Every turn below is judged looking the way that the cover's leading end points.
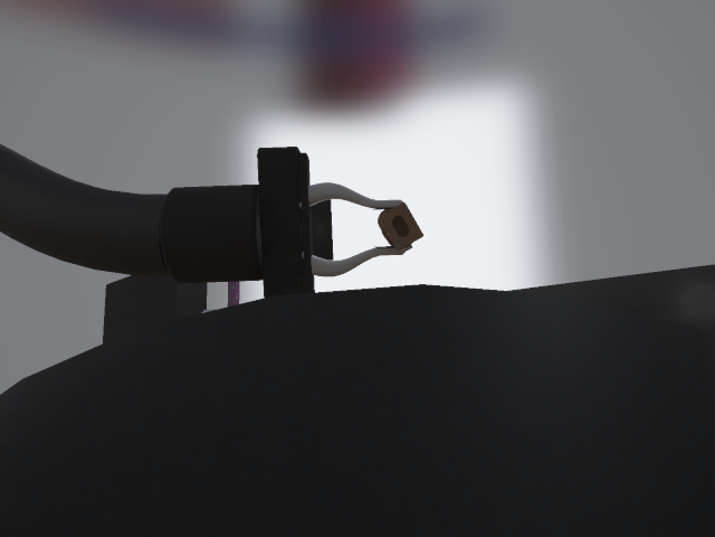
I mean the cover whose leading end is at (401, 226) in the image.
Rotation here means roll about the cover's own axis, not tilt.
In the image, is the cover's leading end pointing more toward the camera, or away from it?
toward
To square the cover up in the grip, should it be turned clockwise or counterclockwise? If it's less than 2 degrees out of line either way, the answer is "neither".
counterclockwise
